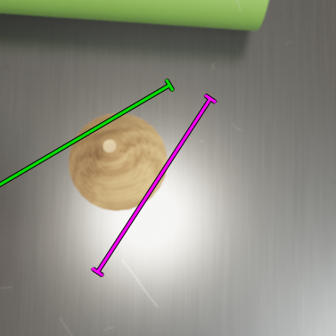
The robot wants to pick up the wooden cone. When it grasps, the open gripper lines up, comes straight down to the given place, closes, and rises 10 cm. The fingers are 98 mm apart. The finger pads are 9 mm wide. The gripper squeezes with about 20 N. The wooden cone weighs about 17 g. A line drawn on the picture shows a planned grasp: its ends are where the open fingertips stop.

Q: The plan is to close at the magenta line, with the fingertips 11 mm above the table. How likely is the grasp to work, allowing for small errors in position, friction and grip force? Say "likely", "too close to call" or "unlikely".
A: unlikely
